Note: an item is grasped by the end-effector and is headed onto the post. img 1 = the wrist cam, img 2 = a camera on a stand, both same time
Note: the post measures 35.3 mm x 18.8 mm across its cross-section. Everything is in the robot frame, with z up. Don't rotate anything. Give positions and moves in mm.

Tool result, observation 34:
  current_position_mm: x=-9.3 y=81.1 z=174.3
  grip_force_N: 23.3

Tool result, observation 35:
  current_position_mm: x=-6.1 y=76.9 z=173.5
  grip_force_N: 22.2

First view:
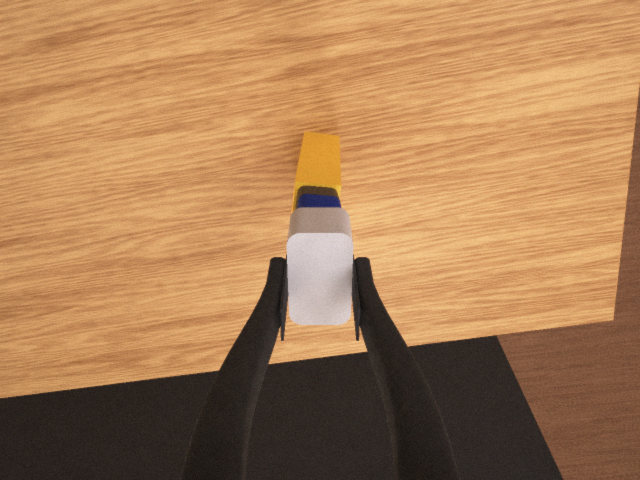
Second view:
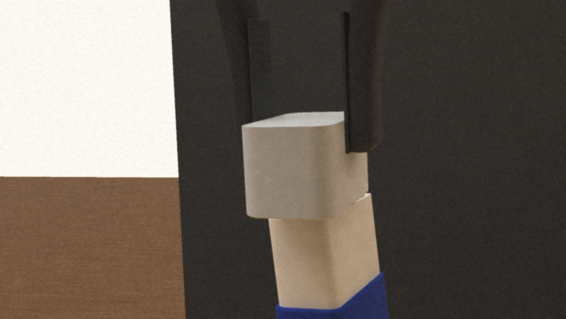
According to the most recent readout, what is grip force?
22.2 N
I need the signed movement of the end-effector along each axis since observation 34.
x=3.2 y=-4.2 z=-0.8
